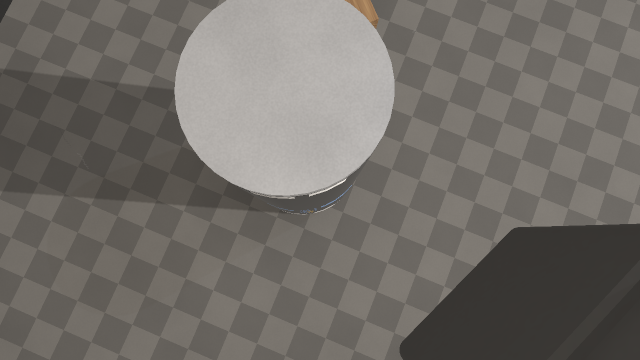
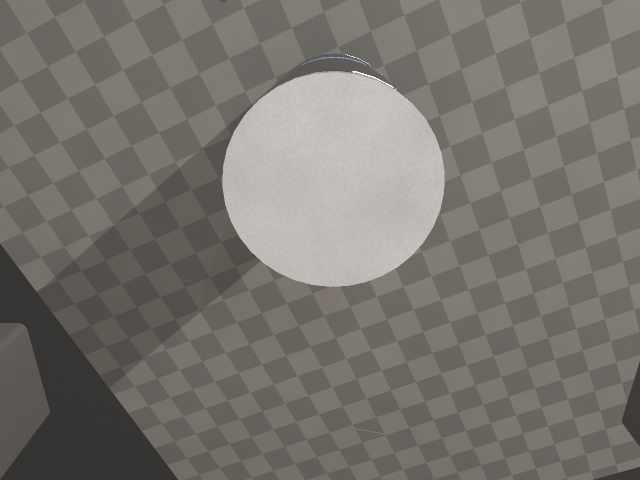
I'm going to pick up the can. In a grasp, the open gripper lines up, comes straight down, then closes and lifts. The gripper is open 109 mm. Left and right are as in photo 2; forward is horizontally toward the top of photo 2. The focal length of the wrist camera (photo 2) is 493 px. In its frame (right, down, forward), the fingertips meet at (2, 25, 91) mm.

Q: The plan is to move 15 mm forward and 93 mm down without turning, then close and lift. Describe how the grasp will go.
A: It's held firmly, and lifts cleanly.

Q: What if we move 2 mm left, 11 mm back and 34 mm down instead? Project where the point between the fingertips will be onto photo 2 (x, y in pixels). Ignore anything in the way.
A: (325, 323)

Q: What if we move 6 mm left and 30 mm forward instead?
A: (293, 219)

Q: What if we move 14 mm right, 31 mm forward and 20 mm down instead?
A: (404, 181)

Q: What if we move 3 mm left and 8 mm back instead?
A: (313, 409)

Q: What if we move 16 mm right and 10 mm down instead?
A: (413, 345)

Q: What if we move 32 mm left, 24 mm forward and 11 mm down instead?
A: (164, 229)

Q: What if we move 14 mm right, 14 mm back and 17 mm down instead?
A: (395, 378)
